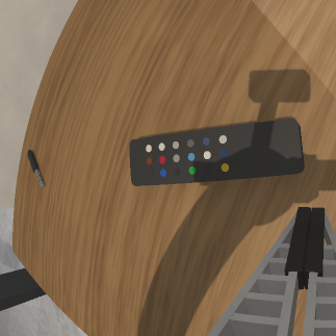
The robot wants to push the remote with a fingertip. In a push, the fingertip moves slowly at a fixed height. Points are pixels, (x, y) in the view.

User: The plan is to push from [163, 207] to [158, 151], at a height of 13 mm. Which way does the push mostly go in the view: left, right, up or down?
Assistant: up

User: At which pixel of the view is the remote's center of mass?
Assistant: [207, 156]

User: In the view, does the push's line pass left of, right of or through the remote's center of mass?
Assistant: Left of it

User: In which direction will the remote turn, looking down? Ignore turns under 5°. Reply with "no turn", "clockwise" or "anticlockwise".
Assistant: clockwise
